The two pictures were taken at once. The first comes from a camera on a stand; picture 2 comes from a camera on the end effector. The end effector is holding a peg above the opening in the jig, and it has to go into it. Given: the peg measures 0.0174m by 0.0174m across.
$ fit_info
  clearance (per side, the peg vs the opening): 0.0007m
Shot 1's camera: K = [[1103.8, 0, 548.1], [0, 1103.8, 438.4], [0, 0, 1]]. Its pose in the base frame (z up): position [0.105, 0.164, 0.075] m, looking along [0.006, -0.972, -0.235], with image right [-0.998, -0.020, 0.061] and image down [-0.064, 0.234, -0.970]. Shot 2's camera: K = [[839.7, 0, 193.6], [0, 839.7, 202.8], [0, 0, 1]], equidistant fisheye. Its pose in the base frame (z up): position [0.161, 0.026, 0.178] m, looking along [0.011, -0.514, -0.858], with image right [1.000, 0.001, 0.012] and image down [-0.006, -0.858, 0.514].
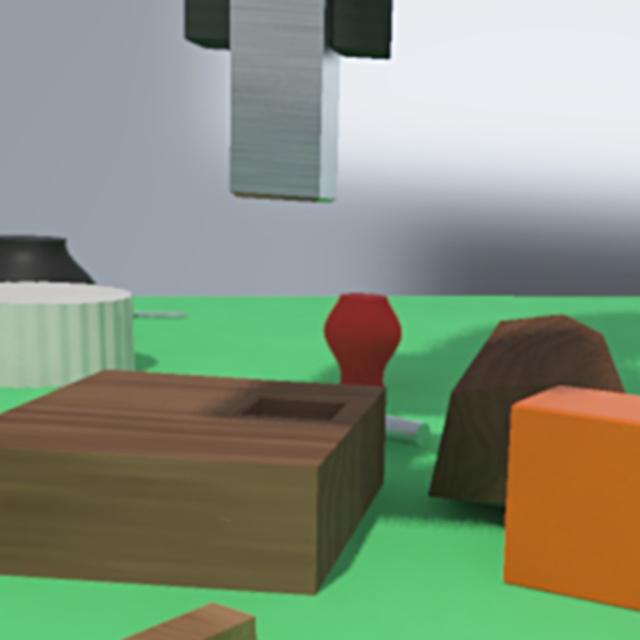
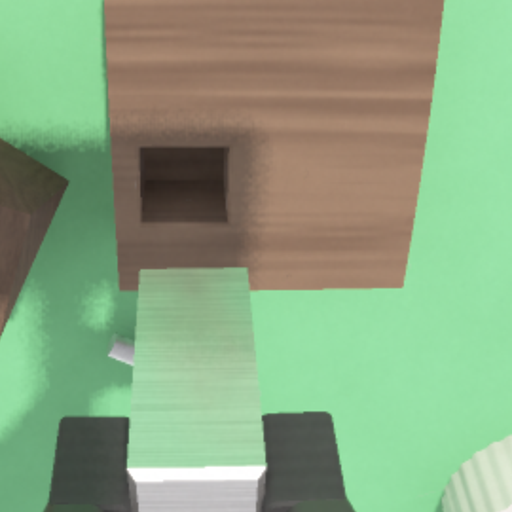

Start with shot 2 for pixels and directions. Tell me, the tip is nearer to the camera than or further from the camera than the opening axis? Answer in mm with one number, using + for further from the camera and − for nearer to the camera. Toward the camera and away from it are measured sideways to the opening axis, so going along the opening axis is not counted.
-1
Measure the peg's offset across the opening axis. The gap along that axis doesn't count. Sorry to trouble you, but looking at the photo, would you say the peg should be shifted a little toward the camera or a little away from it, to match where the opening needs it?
away
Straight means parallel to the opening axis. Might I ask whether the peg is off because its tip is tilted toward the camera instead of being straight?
Yes
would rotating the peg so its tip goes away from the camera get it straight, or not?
yes
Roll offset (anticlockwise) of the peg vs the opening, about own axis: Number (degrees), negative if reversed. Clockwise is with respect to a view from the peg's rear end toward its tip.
1
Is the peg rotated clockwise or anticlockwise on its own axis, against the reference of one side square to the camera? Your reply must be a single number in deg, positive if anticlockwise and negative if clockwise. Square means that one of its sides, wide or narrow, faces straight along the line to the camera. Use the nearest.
0
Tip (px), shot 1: x=285, y=200
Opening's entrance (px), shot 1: x=293, y=406
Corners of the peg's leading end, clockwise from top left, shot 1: x=236, y=197, x=257, y=198, x=331, y=203, x=315, y=202
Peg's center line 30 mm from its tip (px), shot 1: x=287, y=43
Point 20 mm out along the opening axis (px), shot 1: x=294, y=312
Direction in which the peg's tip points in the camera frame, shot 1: [-0.06, 0.98, 0.20]
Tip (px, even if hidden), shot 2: x=194, y=305
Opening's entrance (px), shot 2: x=184, y=187
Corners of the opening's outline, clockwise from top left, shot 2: x=138, y=148, x=229, y=148, x=227, y=224, x=141, y=224
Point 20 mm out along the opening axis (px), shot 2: x=184, y=239
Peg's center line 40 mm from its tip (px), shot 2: x=197, y=495
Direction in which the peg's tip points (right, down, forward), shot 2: [-0.01, -0.54, 0.84]
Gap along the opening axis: 42 mm
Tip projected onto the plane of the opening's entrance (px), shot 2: x=191, y=181
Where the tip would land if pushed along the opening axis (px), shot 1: x=284, y=407
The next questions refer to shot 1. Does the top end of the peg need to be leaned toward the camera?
Yes
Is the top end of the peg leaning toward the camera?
No
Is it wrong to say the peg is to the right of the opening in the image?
Yes
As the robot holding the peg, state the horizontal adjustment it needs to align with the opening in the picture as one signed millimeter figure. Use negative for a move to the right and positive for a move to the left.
-2 mm
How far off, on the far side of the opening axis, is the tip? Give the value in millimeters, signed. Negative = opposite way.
-1
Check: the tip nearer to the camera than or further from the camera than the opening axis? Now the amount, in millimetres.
Nearer, 1 mm
